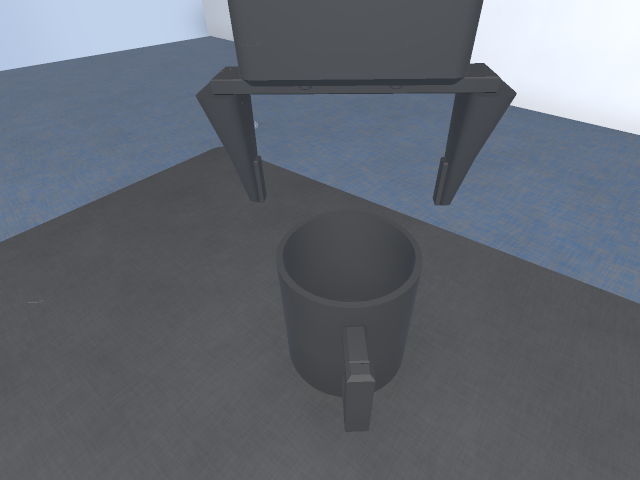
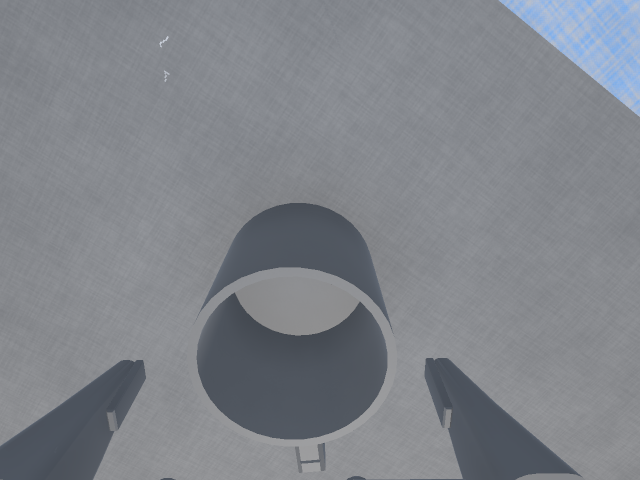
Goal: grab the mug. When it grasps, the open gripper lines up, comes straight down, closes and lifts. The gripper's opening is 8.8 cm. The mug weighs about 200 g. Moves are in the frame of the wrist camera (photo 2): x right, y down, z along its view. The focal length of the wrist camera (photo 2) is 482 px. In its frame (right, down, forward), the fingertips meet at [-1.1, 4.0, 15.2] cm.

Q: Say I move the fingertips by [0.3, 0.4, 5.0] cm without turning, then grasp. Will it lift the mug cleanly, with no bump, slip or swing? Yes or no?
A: Yes

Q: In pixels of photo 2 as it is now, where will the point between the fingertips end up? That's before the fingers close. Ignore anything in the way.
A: [300, 346]

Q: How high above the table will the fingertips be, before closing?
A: 6.0 cm

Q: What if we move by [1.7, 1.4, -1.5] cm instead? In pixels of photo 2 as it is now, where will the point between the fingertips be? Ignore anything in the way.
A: [342, 430]

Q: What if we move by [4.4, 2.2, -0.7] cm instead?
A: [428, 445]

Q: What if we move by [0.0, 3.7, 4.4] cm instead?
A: [293, 429]

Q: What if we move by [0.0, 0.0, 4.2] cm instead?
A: [292, 339]

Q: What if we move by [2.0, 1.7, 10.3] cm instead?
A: [337, 348]

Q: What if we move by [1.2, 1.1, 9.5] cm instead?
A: [322, 341]

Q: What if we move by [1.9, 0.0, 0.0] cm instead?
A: [345, 368]
